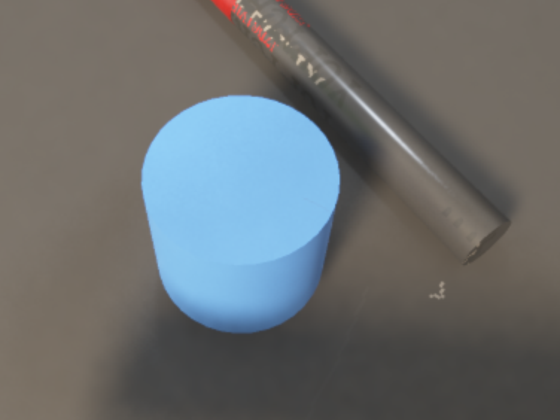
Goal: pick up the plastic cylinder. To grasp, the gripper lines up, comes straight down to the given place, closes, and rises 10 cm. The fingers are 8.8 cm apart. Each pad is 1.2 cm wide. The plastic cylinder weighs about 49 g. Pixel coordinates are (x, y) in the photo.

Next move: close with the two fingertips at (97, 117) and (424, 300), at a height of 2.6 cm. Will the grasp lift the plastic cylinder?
Yes.
